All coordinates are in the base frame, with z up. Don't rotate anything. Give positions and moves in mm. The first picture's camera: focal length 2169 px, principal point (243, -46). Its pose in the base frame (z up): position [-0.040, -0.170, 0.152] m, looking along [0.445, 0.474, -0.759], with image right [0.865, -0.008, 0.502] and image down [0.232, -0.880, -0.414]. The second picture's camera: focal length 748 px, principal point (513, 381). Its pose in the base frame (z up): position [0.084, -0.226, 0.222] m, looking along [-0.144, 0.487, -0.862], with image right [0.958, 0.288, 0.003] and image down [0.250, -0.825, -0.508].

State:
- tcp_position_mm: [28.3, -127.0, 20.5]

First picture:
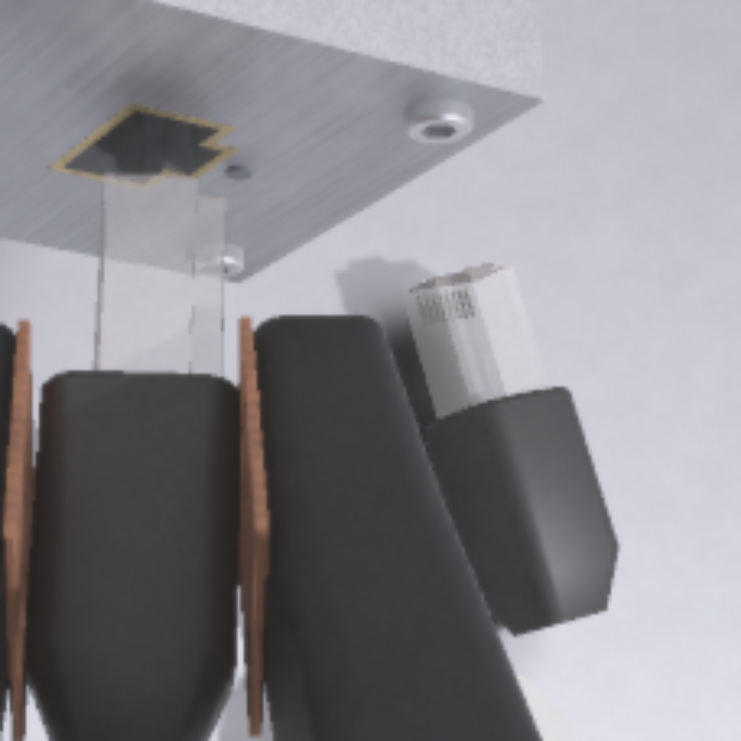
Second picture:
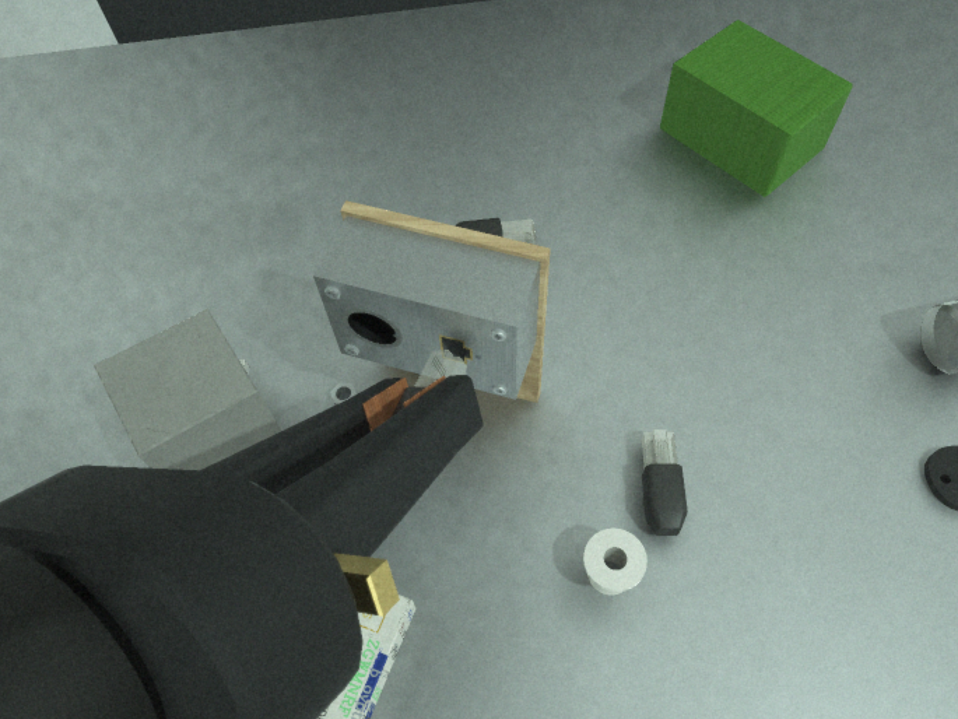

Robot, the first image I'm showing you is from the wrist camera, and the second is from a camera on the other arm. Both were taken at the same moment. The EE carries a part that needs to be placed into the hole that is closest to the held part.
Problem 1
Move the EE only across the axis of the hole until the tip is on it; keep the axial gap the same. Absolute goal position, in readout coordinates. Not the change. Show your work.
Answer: Now at [28.3, -127.0, 20.5]
Move by [-0.6, 0.0, -0.6]
x: 28.3 - 0.6 = 27.7
y: -127.0 + 0.0 = -127.0
z: 20.5 - 0.6 = 19.9
Answer: [27.7, -127.0, 19.9]
